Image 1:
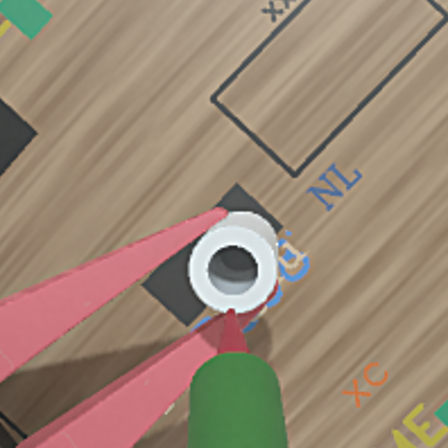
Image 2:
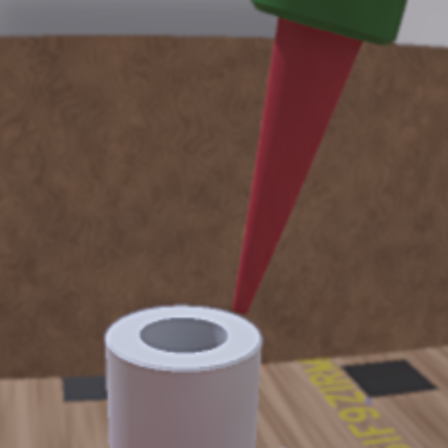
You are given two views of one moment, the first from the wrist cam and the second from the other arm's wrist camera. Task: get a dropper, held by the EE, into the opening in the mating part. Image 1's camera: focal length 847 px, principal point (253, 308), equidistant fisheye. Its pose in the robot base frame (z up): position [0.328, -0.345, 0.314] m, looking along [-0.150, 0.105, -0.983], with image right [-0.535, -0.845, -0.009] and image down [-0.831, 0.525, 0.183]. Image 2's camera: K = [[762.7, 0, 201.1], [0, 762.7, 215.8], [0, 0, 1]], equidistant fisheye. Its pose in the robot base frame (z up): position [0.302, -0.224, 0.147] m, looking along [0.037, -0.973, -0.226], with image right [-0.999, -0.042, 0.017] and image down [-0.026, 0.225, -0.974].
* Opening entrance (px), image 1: (232, 270)
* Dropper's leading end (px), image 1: (230, 312)
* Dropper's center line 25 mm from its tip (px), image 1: (233, 359)
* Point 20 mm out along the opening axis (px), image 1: (227, 284)
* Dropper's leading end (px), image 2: (240, 309)
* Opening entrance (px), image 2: (183, 334)
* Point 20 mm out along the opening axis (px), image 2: (185, 196)
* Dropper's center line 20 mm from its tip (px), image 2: (281, 167)
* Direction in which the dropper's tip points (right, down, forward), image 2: [-0.24, 0.92, 0.31]
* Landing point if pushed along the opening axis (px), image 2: (238, 351)
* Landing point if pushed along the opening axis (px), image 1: (232, 307)

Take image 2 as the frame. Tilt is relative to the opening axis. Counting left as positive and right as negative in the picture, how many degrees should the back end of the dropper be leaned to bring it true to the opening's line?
13°

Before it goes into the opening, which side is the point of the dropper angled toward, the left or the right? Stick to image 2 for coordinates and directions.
It's angled toward the left.

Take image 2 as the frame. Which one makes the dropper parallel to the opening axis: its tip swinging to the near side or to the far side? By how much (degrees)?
3° to the near side

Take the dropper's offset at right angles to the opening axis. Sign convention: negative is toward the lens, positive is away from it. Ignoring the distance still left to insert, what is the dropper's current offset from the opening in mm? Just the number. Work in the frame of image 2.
-5.3
